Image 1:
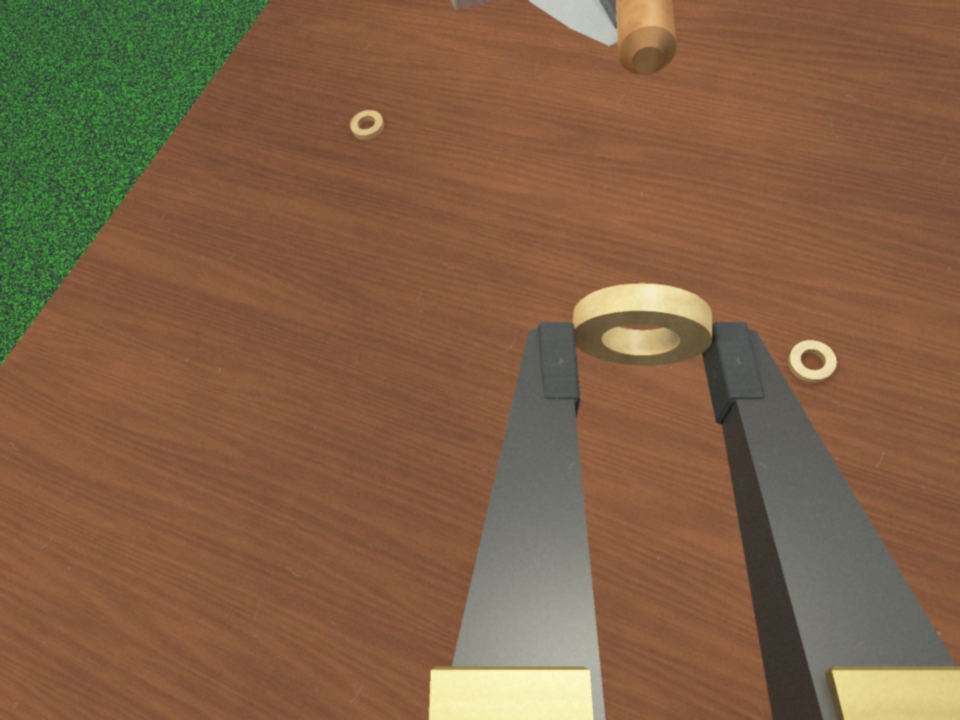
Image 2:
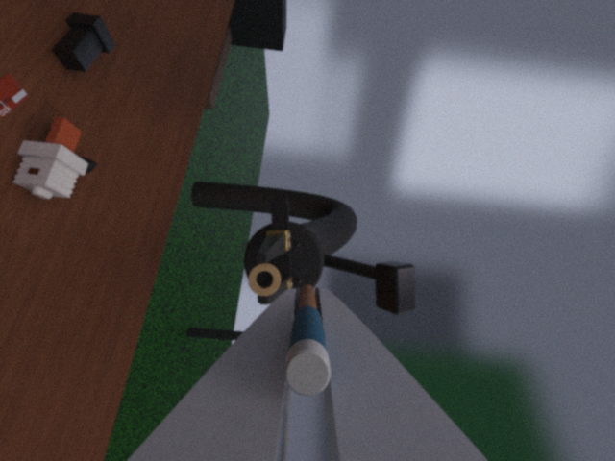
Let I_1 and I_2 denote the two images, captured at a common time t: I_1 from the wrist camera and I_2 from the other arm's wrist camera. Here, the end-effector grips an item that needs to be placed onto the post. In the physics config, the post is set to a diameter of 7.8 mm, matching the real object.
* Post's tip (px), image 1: (647, 60)
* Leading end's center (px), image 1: (641, 314)
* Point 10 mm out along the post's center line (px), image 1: (651, 112)
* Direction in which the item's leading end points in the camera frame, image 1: [0.11, -0.93, 0.35]
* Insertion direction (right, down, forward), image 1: [0.06, -0.88, 0.46]
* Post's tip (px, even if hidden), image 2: (307, 291)
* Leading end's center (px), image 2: (264, 279)
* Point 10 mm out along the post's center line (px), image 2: (307, 287)
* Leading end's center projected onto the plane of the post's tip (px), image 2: (257, 286)
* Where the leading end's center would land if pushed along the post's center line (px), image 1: (635, 200)
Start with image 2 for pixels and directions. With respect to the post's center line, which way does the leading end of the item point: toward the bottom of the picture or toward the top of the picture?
Up
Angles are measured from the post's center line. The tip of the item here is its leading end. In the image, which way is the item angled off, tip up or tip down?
Tip up
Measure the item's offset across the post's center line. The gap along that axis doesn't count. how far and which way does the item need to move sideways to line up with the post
28.2 mm right
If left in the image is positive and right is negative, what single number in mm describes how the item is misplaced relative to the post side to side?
+28.2 mm
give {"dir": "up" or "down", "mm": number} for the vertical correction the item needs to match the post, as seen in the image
{"dir": "down", "mm": 2.7}
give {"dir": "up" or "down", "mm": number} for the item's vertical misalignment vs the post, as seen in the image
{"dir": "up", "mm": 2.7}
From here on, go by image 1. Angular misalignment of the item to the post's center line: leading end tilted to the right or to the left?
Right
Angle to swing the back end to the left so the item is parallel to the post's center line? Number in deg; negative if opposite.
-4
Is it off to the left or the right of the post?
left
